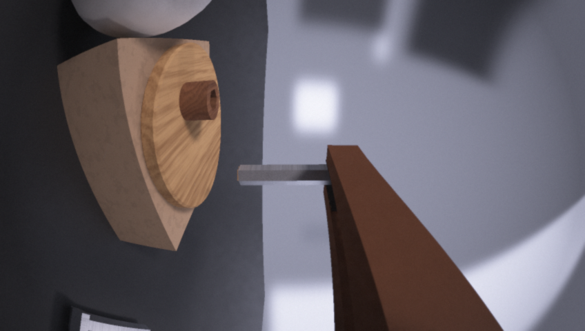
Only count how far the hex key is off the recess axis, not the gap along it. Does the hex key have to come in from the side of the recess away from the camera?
Yes
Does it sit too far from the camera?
Yes.
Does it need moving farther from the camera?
No.
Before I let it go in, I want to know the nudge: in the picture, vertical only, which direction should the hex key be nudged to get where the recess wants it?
Up
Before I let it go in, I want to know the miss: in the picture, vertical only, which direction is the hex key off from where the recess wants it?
Down
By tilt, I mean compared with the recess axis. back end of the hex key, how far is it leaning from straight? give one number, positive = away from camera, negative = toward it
-4°
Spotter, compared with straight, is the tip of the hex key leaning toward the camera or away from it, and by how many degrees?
Away from the camera, 4°
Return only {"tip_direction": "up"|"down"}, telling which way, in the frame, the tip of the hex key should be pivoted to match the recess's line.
{"tip_direction": "up"}
